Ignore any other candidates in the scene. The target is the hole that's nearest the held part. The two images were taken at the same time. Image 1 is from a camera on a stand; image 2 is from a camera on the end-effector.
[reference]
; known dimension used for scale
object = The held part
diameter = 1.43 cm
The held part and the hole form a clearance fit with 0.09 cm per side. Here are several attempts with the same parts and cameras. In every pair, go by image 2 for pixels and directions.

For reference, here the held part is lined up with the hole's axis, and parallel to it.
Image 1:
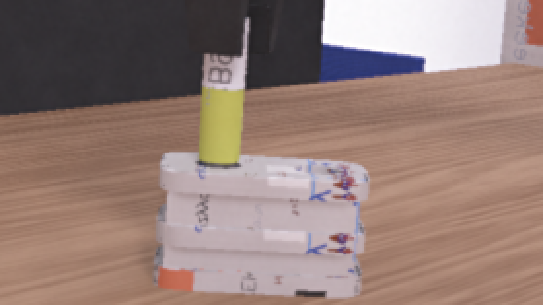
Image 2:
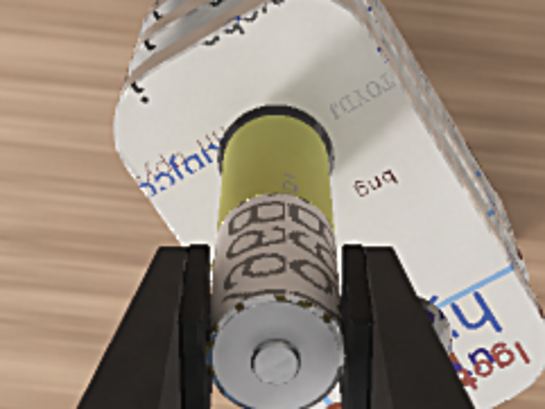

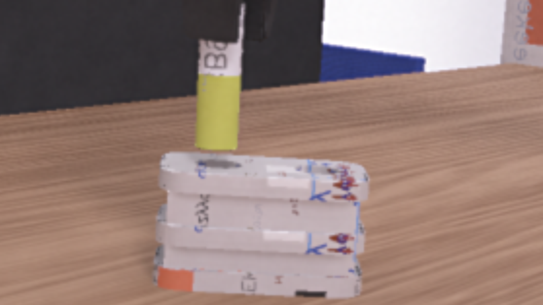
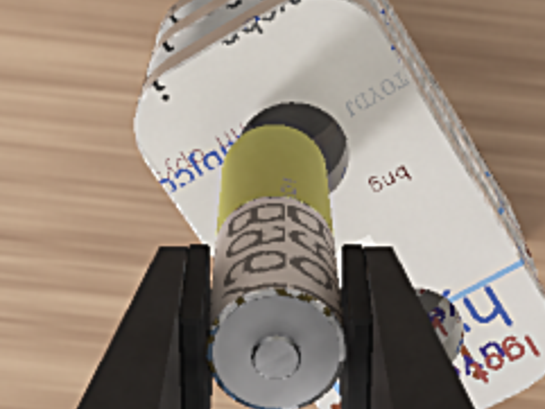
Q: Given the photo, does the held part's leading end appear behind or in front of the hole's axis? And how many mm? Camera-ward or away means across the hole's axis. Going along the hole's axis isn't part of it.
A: behind, 0.1 mm
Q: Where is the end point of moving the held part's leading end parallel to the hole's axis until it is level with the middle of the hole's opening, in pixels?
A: [274, 156]
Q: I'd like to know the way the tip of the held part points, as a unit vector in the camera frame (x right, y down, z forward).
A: [-0.01, -0.35, 0.94]
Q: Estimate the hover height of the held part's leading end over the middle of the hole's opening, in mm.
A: 6.0 mm

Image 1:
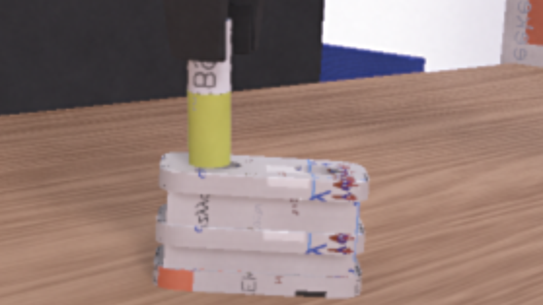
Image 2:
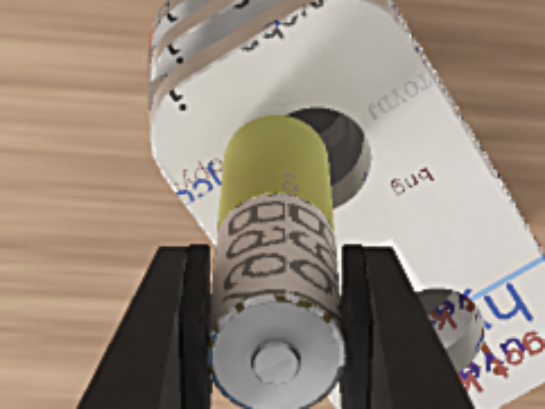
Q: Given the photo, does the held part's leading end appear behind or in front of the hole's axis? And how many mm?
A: in front, 1.5 mm
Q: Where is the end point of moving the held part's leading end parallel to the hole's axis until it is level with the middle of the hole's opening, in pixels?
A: [275, 160]
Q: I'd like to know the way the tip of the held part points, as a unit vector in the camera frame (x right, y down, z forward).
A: [0.00, -0.39, 0.92]
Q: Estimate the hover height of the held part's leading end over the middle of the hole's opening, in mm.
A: 0.7 mm

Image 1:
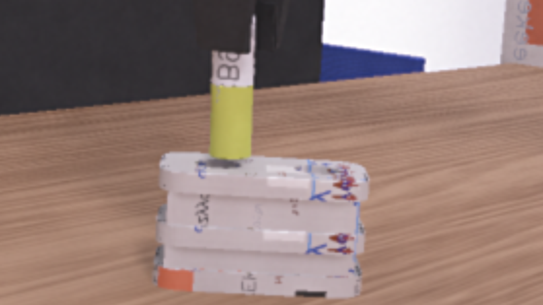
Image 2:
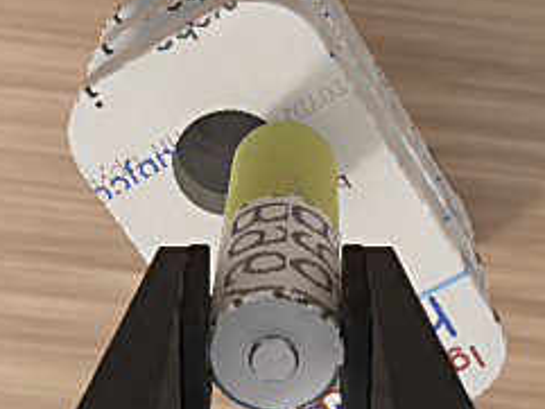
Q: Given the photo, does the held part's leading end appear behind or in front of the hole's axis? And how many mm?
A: in front, 0.3 mm
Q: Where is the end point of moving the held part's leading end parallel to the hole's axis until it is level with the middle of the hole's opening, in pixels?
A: [284, 163]
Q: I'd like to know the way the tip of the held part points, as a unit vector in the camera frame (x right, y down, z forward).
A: [0.03, -0.37, 0.93]
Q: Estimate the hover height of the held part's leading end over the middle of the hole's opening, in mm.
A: 1.8 mm

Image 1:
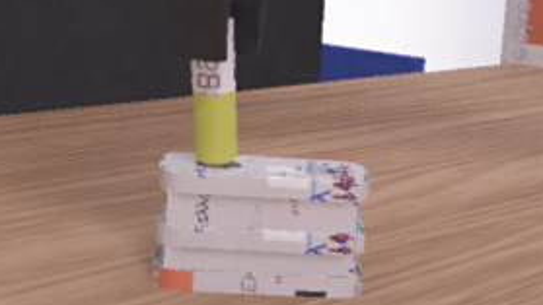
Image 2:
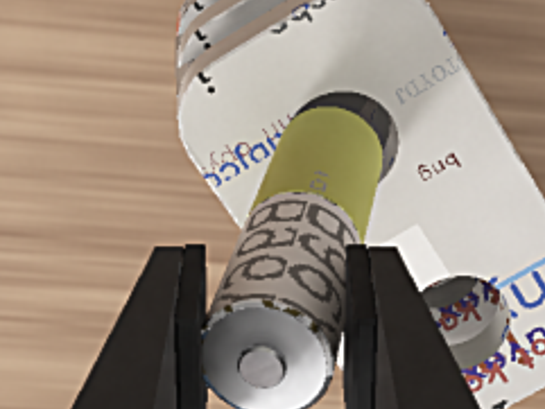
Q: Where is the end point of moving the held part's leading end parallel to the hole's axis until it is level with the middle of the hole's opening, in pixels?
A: [328, 146]
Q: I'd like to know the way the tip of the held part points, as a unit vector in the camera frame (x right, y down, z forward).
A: [0.17, -0.42, 0.89]
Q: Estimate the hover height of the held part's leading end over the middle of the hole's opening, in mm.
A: 2.7 mm

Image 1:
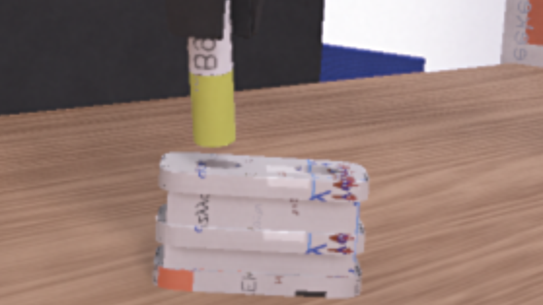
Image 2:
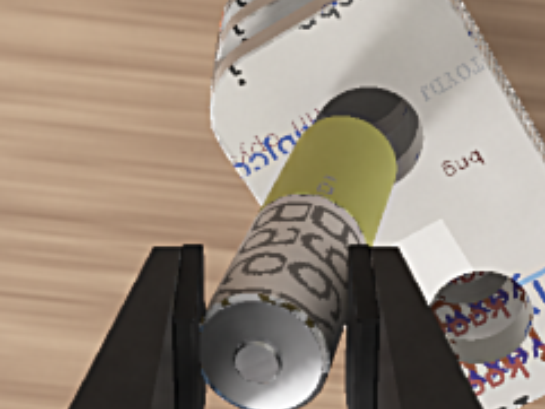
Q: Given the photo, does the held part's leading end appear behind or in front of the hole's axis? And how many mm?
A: in front, 0.6 mm
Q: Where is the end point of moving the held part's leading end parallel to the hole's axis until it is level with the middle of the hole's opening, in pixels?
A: [341, 139]
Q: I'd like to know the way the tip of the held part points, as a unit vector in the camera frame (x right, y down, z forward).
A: [0.22, -0.38, 0.90]
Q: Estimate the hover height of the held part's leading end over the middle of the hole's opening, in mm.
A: 8.6 mm
